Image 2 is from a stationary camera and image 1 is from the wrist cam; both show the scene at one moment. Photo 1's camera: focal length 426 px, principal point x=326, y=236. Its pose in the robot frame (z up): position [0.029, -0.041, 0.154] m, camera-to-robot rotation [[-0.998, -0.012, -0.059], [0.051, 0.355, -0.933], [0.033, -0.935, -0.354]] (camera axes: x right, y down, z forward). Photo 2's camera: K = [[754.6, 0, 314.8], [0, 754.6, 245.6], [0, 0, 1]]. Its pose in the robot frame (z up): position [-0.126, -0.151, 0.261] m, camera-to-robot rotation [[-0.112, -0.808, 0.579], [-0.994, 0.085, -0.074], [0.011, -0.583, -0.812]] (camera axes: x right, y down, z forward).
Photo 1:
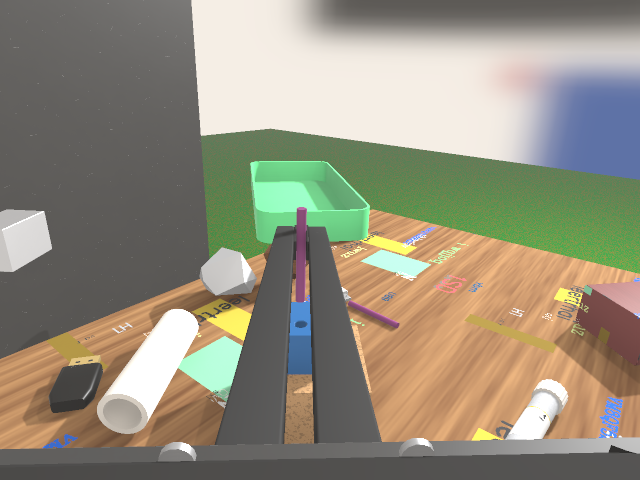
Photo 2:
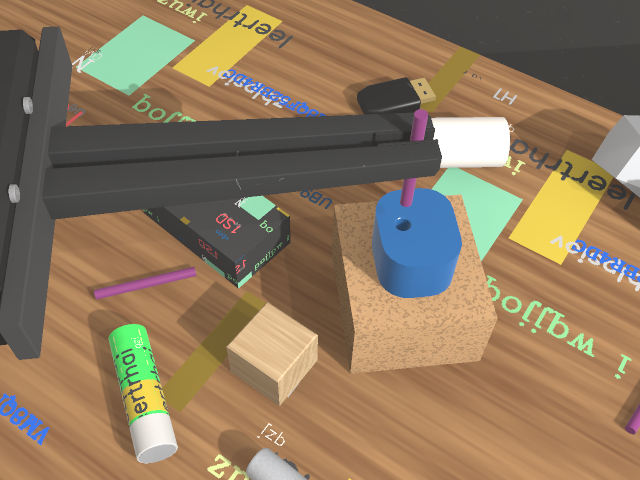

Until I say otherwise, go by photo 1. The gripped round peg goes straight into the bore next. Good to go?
Yes. It's lined up and straight, so slide it straight in.

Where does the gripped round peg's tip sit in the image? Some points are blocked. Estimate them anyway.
x=300, y=300

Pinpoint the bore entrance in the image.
x=300, y=324

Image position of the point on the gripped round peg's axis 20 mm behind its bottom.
x=300, y=257

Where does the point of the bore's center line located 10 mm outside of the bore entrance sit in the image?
x=300, y=303

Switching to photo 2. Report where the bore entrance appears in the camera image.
x=402, y=224

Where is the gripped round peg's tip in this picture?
x=405, y=202

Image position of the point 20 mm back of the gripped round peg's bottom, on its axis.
x=412, y=162

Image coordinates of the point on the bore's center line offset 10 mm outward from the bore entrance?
x=405, y=206

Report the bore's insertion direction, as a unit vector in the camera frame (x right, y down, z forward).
[-0.01, 0.58, 0.81]

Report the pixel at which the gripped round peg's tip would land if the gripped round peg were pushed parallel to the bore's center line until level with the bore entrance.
x=402, y=223

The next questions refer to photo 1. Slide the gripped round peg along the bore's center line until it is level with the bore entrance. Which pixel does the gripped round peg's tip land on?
x=299, y=324
